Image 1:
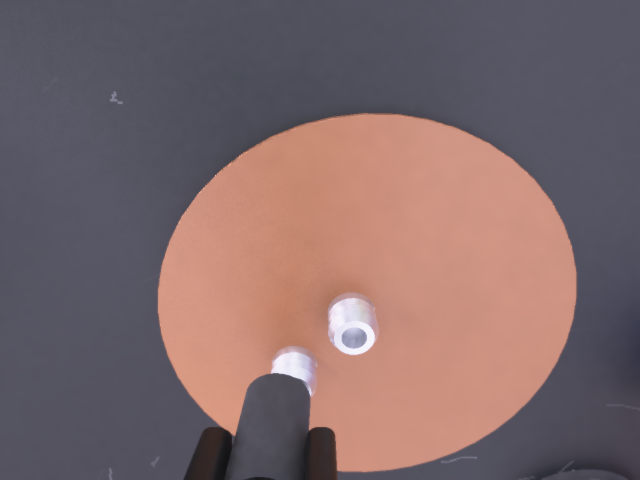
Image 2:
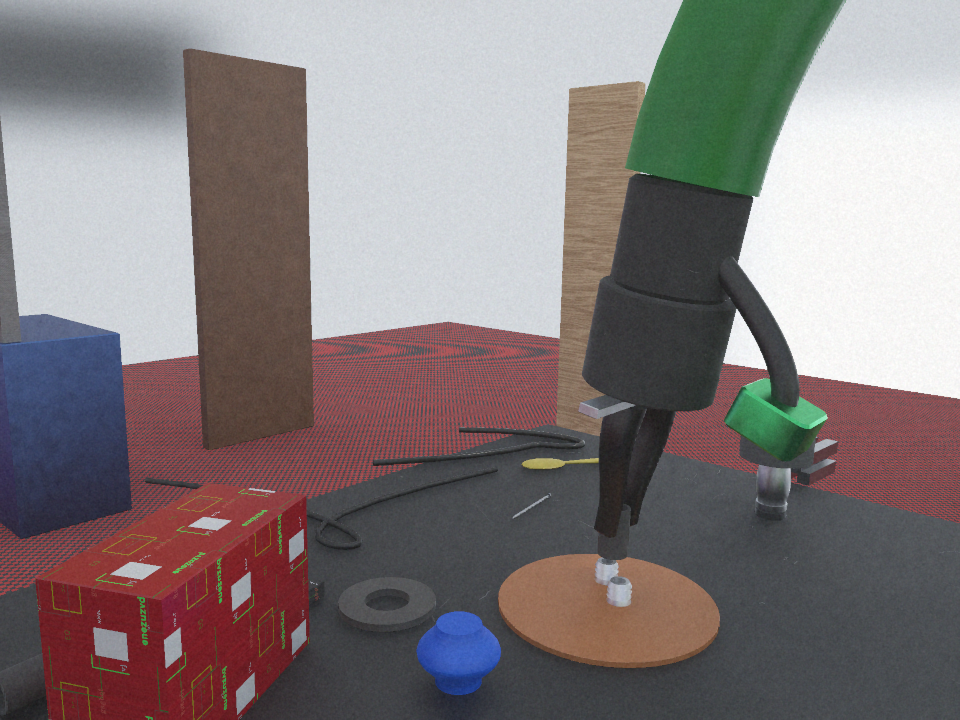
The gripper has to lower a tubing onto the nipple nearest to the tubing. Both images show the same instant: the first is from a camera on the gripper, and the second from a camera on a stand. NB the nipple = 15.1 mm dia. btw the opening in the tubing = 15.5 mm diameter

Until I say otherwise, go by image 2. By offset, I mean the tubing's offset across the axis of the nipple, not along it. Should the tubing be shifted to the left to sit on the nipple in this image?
Yes
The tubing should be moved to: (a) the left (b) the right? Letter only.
a
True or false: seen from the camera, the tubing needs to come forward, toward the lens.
True
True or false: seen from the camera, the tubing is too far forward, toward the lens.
False
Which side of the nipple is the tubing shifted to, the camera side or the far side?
The far side, 2.8 mm.
